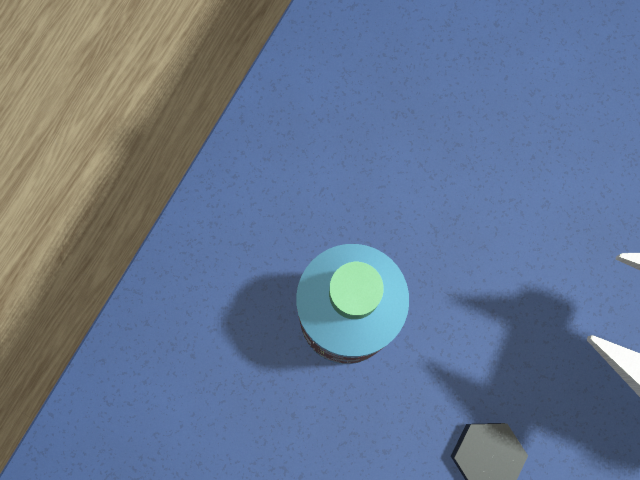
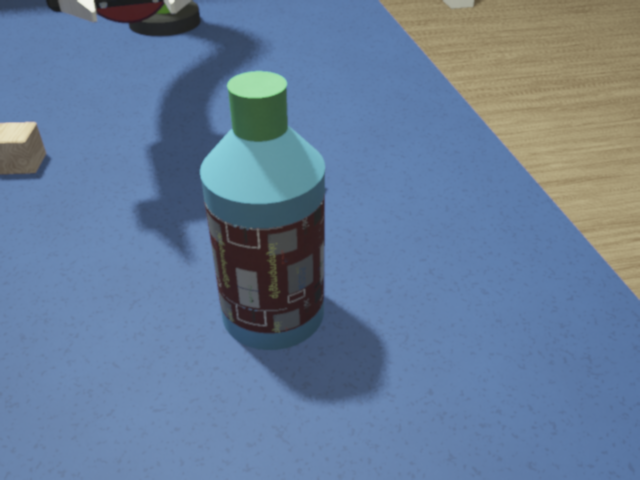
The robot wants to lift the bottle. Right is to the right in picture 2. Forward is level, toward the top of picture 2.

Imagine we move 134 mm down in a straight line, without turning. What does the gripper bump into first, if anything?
The table
